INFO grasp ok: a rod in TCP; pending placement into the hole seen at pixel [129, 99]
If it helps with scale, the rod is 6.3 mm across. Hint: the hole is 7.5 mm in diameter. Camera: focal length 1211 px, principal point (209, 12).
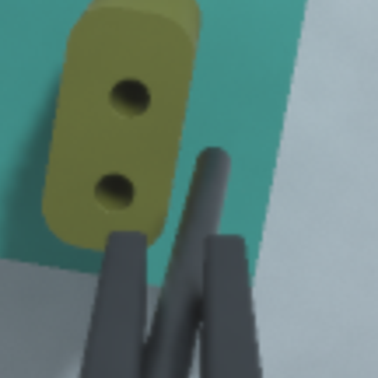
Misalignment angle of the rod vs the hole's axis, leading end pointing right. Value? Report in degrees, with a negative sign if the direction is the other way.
+3
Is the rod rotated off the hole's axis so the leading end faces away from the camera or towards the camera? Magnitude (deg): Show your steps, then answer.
If it were straight, the rod would be seen about 17° from end-on
It's seen about 23° from end-on
Its tail end leans 23 - 17 = 6° away from the camera, so its leading end points towards the camera
Answer: towards, 6 deg
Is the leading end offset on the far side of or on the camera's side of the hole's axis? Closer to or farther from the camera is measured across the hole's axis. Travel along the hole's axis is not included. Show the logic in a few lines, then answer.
Leading end at (213, 163), hole at (129, 99)
Gap along the axis ≈ 12.6 mm
Pushed straight in, it lands at (215, 142)
Its miss has a component of 24.7 px away from the camera
Scale that way ≈ 5.21 px/mm
Offset = 24.7 / 5.21 = 4.7 mm
Answer: far side
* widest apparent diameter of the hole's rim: 40 px
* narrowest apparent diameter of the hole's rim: 39 px
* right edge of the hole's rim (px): (149, 103)
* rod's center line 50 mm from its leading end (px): (180, 302)
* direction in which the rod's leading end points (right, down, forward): [0.09, -0.26, 0.96]
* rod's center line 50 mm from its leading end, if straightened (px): (205, 273)
